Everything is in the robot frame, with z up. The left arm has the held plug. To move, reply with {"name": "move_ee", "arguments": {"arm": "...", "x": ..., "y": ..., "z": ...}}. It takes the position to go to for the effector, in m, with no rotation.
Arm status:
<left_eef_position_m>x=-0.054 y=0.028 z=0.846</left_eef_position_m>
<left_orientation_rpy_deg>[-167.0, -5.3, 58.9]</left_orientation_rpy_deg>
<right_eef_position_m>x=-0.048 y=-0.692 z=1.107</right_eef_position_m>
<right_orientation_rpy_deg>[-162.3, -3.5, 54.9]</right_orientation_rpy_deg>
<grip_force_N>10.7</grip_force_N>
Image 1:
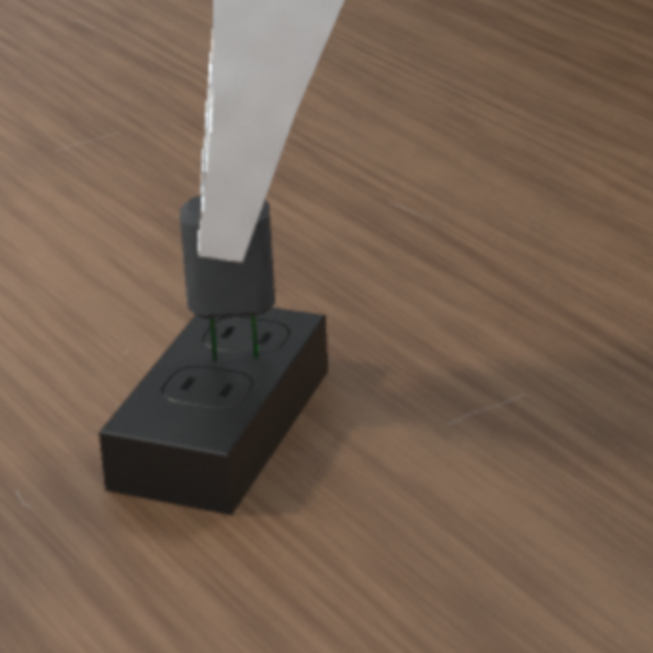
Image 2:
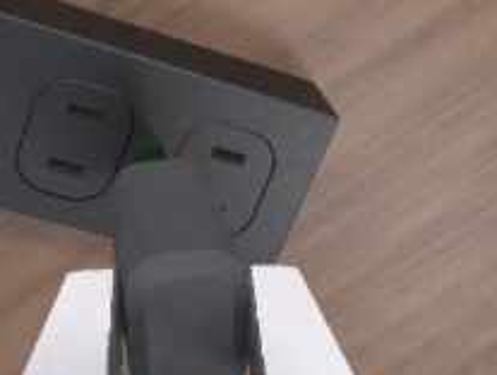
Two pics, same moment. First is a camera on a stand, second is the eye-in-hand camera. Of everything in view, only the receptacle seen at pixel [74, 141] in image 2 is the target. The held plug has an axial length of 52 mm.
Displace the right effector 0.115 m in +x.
{"name": "move_ee", "arguments": {"arm": "right", "x": 0.067, "y": -0.692, "z": 1.107}}

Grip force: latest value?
10.7 N
